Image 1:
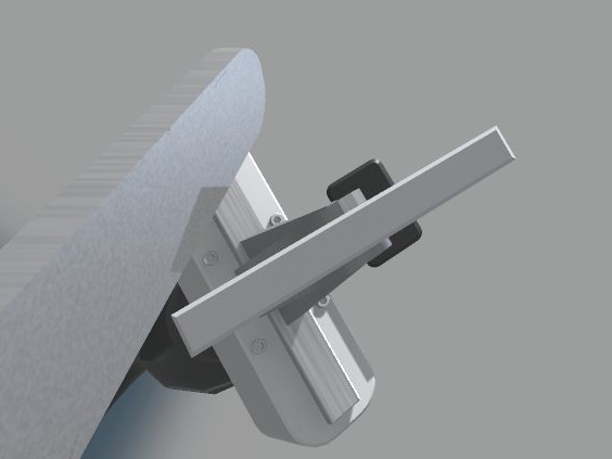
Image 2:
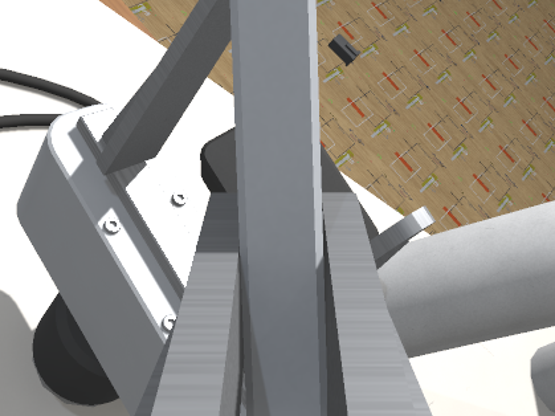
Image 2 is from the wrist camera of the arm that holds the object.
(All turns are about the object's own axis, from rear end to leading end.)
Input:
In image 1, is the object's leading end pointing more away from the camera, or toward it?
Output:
Toward

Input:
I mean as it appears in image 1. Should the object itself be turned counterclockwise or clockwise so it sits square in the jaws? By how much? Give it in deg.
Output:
2° counterclockwise
